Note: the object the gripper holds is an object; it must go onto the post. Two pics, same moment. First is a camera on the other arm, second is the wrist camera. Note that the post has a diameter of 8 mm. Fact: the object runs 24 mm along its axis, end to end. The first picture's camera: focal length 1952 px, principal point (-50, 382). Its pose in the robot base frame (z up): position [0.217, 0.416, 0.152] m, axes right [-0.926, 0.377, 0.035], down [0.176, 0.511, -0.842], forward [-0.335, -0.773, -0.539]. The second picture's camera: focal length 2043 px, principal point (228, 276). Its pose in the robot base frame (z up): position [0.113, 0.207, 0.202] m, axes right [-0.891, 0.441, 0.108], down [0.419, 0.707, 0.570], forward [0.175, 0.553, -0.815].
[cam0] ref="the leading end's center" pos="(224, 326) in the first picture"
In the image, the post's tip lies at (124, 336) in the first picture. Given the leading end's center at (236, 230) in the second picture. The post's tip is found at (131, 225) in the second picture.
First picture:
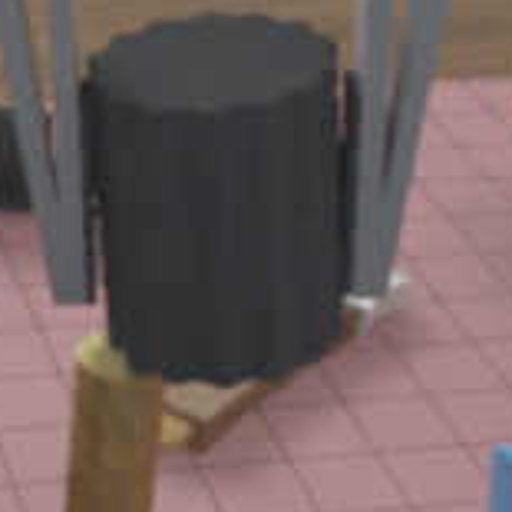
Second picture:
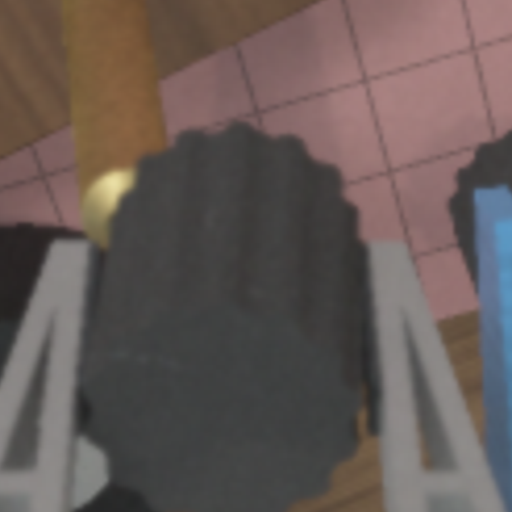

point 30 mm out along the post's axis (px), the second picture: (162, 470)
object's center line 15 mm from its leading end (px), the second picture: (227, 342)
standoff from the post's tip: 1.6 mm
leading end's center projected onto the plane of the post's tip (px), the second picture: (234, 218)
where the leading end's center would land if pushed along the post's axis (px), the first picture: (222, 342)
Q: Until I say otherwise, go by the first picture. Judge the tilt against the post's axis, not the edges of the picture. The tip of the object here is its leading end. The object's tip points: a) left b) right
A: b
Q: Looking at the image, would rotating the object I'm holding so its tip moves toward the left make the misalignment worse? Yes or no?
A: No
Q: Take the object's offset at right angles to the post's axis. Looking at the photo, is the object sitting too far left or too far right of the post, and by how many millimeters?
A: Too far right, 8.2 mm
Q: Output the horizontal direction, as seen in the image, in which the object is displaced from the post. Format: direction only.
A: right
